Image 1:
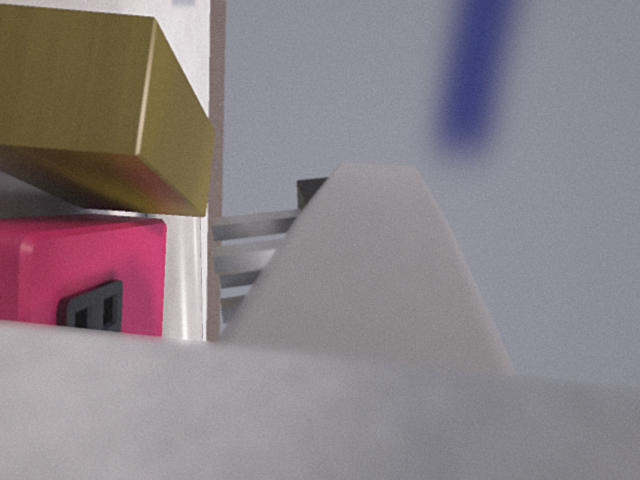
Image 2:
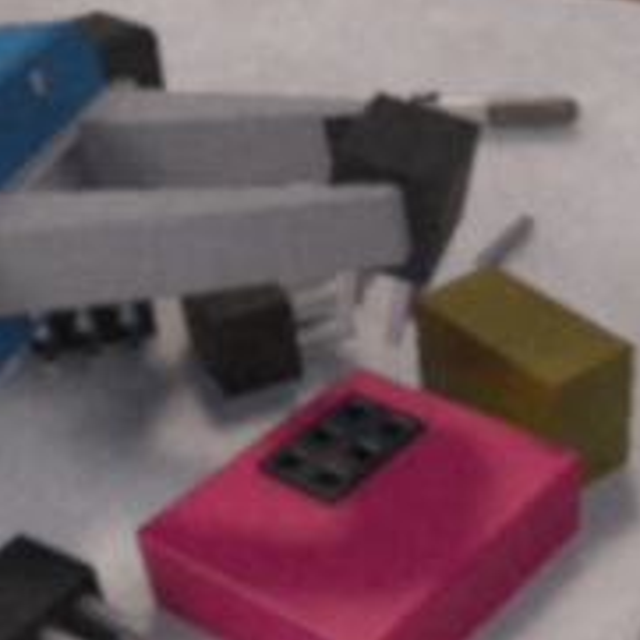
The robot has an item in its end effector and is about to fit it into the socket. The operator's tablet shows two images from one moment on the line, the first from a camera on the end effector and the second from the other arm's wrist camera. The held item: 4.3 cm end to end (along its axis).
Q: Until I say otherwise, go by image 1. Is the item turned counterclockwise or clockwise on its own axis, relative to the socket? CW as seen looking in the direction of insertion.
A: counterclockwise

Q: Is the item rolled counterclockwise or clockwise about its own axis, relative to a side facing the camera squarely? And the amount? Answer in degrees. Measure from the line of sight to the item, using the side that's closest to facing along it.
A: counterclockwise, 35°

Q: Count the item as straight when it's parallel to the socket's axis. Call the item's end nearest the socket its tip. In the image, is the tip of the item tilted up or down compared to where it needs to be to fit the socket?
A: down

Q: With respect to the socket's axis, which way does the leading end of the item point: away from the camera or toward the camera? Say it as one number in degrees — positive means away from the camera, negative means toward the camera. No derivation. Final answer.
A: -7

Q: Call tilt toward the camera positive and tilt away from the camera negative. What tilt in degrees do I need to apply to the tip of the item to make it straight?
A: -7°

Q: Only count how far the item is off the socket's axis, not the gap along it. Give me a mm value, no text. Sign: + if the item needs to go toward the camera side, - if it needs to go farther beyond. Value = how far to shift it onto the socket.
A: -6.5

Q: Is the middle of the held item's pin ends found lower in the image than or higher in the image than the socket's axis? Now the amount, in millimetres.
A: higher, 18.2 mm
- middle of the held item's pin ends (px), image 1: (220, 293)
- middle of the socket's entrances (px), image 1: (96, 373)
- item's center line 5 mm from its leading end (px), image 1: (244, 290)
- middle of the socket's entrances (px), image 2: (341, 442)
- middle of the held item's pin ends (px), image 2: (379, 311)
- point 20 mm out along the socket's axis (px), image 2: (332, 371)
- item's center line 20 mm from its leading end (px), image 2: (393, 233)
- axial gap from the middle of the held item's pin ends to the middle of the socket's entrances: 25.7 mm
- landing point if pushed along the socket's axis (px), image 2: (389, 402)
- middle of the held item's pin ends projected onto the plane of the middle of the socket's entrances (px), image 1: (97, 284)
